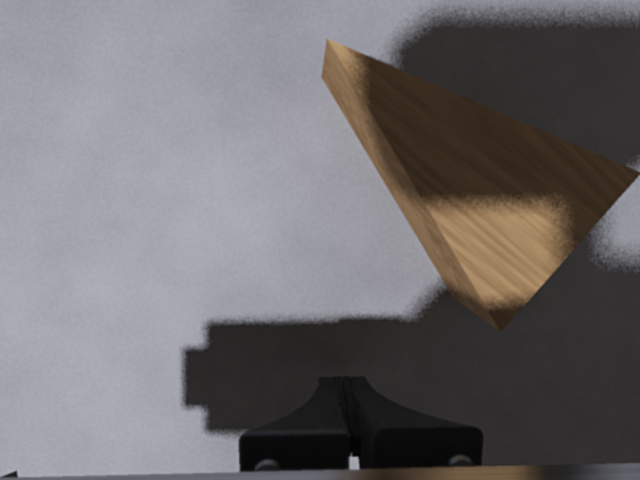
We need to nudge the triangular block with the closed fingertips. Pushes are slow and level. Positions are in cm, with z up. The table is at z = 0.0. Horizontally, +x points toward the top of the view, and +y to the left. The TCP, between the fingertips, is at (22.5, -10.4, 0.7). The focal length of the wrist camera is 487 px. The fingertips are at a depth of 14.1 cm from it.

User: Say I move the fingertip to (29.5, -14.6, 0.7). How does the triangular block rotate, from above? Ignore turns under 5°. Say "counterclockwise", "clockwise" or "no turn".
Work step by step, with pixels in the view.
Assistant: The push goes from (342, 383) to (493, 139).
In the view, it goes mostly up.
The center of mass is at (465, 185). Projected to the push's height, it's at (452, 185).
The push's line passes right of the center of mass.
Pushing up, right of the center of mass, turns it counterclockwise.
Answer: counterclockwise
